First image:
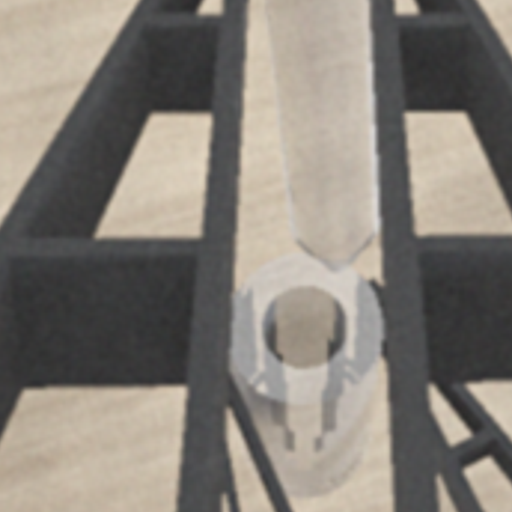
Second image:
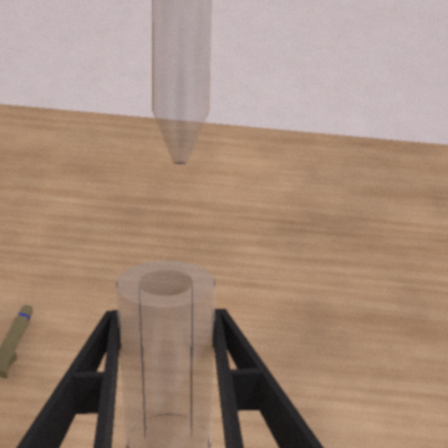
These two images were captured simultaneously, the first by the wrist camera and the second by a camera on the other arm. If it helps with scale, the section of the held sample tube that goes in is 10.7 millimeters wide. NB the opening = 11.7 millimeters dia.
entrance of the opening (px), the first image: (304,326)
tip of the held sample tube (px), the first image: (338,263)
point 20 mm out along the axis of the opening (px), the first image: (304,273)
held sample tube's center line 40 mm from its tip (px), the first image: (321,62)
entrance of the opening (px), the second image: (165,282)
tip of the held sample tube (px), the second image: (180,163)
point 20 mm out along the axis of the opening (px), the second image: (164,193)
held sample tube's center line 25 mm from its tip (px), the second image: (181,21)
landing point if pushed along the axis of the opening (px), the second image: (180,289)
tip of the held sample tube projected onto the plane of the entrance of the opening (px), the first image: (334,337)

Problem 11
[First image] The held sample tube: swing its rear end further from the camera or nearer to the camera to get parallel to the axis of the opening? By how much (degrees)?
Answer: nearer, 10 deg

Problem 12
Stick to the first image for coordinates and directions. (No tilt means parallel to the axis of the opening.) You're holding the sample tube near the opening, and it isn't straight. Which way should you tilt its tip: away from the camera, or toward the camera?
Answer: away

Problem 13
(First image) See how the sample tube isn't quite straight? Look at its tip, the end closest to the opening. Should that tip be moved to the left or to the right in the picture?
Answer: Left

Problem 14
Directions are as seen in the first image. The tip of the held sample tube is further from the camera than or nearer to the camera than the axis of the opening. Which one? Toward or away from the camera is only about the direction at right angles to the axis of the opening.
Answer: nearer

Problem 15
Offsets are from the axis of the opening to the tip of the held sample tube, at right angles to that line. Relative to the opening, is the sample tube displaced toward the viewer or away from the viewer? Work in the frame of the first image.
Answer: Toward the viewer

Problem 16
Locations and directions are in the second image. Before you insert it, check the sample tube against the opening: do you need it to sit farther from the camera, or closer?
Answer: Farther
